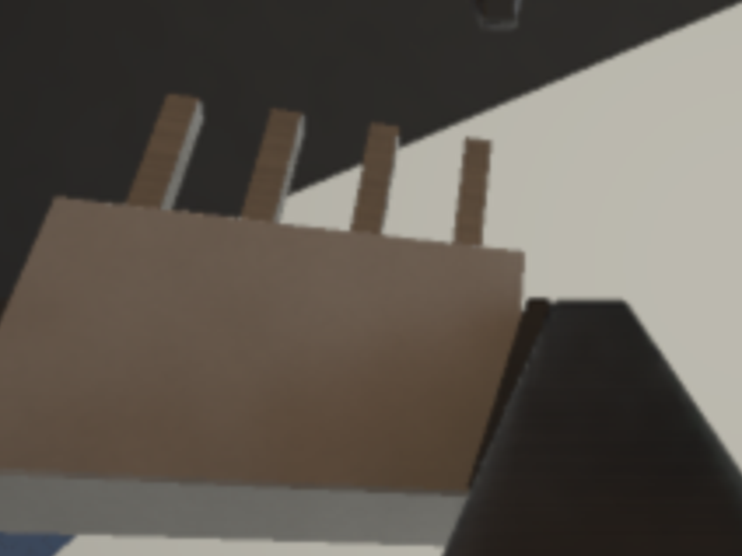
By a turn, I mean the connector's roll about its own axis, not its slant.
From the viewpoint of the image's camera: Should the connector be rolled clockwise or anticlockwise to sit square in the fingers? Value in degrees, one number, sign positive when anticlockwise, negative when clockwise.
17
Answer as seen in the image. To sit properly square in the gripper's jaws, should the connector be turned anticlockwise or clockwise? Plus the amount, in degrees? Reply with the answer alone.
17 deg anticlockwise
